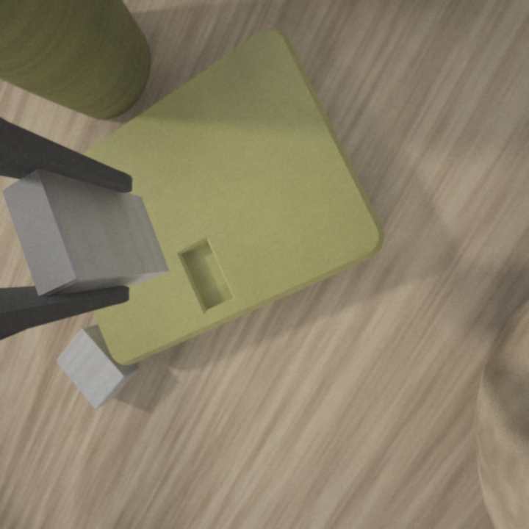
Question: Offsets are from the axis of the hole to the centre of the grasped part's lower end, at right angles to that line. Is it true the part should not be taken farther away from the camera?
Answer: Yes
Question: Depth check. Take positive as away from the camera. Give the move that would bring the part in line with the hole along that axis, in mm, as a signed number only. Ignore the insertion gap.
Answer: -4
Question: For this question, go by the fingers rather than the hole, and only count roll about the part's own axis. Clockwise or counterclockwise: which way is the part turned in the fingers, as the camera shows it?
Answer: counterclockwise
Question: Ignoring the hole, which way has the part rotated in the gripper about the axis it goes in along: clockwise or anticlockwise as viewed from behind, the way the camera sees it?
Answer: anticlockwise
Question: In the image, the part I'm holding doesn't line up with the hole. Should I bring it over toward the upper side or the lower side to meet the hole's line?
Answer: lower
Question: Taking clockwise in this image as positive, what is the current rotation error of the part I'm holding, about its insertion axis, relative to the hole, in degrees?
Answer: +3°
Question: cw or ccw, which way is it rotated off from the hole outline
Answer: cw
